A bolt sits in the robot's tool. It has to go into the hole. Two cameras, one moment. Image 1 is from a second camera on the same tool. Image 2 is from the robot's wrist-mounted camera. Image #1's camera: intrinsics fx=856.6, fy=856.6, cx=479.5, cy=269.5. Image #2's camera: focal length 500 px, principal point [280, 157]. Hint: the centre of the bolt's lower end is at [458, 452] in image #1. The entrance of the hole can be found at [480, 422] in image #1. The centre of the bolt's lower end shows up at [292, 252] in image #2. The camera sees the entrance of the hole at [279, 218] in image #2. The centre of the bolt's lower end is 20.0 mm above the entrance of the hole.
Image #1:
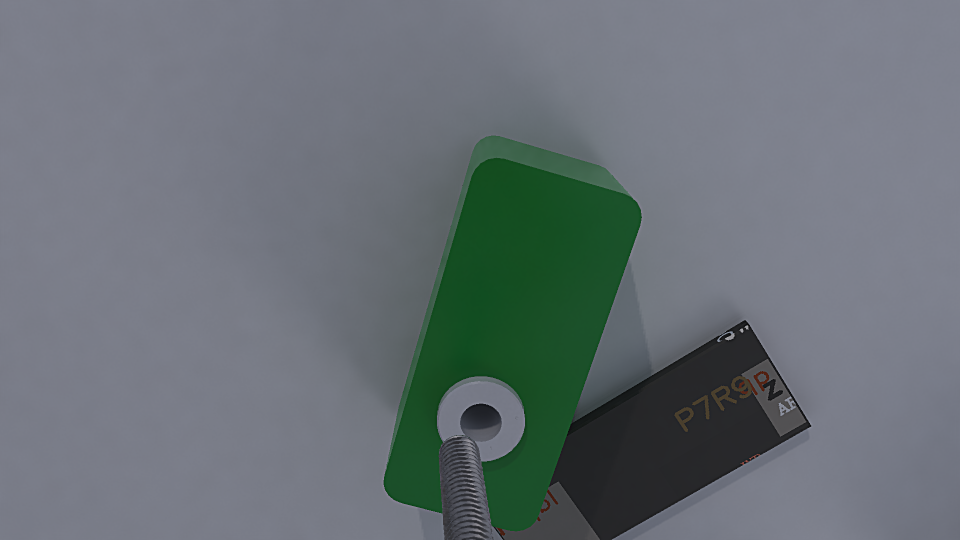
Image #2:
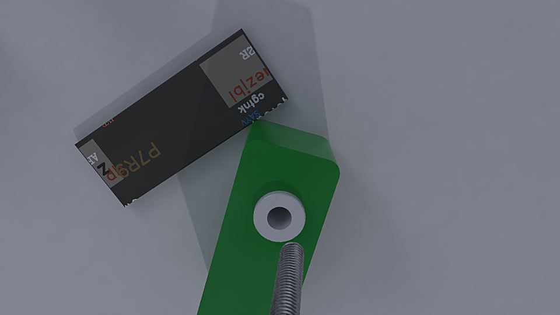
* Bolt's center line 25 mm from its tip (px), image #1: [467, 525]
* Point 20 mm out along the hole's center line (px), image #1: [481, 468]
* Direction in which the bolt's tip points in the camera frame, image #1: [-0.08, -0.28, 0.96]
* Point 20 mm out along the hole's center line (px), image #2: [279, 242]
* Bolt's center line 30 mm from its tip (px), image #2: [286, 301]
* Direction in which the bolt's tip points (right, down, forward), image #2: [0.08, -0.27, 0.96]
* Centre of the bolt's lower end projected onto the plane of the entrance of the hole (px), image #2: [291, 227]
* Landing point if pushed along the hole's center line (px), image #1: [460, 407]
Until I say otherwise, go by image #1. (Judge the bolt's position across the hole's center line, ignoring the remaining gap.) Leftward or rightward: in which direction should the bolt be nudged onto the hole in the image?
Rightward
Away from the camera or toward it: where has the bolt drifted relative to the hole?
Toward it
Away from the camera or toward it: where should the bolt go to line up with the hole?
Away from it
